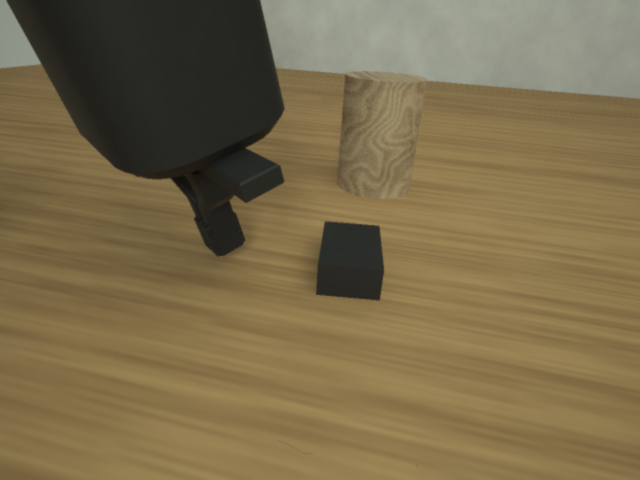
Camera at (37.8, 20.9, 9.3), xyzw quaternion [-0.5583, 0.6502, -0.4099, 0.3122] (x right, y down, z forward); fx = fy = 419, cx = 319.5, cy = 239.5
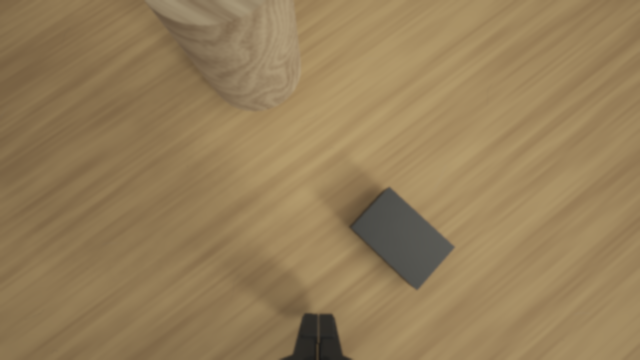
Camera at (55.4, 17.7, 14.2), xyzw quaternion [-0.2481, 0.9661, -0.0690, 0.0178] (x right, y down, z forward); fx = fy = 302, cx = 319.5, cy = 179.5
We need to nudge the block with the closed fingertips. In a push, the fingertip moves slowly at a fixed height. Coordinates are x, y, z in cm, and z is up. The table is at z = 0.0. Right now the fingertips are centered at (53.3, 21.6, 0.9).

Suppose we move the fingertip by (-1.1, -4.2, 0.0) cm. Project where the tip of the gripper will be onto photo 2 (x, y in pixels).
(387, 249)

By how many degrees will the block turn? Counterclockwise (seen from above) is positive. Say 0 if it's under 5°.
0
